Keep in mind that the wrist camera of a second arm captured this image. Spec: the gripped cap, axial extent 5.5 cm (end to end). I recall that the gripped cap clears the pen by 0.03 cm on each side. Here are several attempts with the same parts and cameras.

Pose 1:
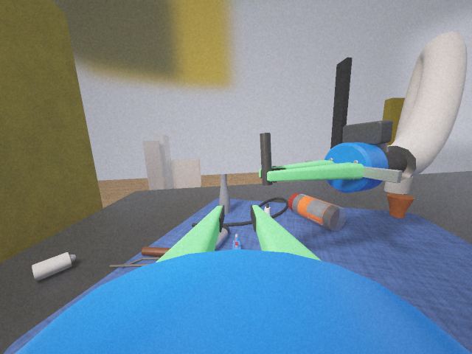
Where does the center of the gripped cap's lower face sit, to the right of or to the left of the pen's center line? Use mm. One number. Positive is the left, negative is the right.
0.2
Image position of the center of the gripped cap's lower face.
[267, 184]
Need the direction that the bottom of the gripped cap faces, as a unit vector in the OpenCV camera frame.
[0.07, 0.99, 0.14]

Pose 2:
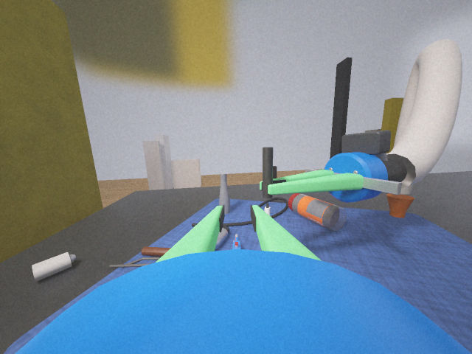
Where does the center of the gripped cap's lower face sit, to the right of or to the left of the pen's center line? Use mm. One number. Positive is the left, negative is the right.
0.0
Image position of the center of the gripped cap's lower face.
[267, 197]
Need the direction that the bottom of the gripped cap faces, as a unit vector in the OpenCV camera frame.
[0.03, 0.98, 0.18]
